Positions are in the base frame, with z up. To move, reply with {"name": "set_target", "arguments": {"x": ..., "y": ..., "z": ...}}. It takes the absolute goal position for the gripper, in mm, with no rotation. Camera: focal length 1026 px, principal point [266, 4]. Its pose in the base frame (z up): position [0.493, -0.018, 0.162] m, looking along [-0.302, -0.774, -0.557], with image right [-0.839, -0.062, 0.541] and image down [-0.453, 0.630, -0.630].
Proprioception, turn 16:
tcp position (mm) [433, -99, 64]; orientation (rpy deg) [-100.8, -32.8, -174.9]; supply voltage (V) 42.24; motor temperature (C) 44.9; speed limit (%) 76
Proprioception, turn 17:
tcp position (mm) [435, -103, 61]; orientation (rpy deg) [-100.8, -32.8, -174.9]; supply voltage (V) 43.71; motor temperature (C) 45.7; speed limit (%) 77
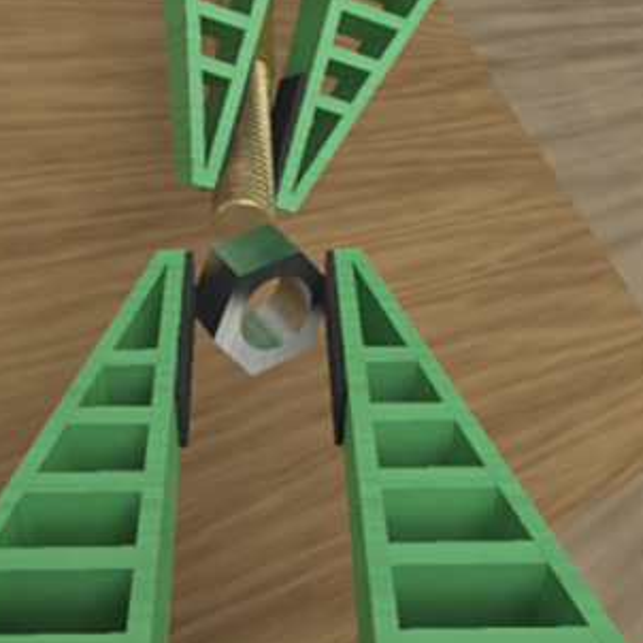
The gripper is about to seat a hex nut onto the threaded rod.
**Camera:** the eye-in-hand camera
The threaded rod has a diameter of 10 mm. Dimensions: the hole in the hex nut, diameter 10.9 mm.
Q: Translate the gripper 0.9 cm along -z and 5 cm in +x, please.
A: {"name": "set_target", "arguments": {"x": 485, "y": -103, "z": 52}}
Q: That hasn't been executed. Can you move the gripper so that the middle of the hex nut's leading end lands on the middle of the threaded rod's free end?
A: {"name": "set_target", "arguments": {"x": 434, "y": -117, "z": 56}}
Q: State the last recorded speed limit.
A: 77%
